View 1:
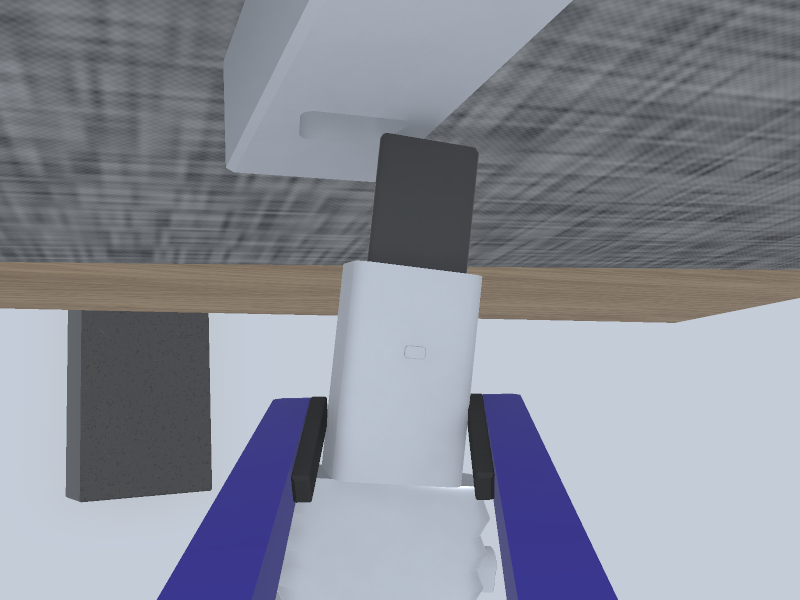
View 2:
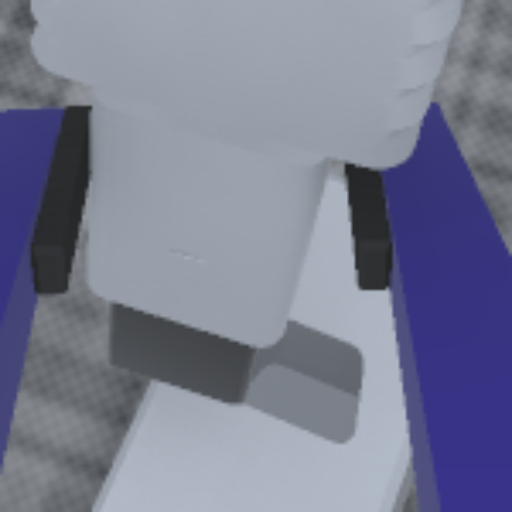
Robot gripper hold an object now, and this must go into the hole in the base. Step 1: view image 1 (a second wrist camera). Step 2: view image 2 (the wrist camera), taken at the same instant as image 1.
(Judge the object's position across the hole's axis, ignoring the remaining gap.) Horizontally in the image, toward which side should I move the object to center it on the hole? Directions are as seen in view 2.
The right.
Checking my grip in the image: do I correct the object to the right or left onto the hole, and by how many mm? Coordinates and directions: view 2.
Right, 10.3 mm
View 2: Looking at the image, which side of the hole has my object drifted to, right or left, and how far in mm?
Left, 10.3 mm
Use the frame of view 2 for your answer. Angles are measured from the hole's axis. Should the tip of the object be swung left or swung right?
It should be swung right.
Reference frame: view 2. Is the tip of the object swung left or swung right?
It's swung left.
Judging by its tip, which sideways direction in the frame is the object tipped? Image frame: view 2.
Left
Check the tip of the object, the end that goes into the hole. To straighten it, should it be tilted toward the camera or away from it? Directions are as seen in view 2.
Away from it
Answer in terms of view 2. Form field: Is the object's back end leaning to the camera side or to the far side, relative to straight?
The back end leans 5.2° to the far side.
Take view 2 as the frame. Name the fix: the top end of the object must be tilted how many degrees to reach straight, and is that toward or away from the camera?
5.2 degrees toward the camera
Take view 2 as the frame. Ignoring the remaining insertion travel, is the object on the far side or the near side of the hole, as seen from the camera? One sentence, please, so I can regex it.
It is on the far side.
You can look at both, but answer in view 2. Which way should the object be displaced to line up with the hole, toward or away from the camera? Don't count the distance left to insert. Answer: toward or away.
toward
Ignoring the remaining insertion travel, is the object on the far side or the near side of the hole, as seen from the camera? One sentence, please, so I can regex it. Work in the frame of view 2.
It is on the far side.
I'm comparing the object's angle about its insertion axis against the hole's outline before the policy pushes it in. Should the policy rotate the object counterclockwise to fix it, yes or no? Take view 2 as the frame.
No.
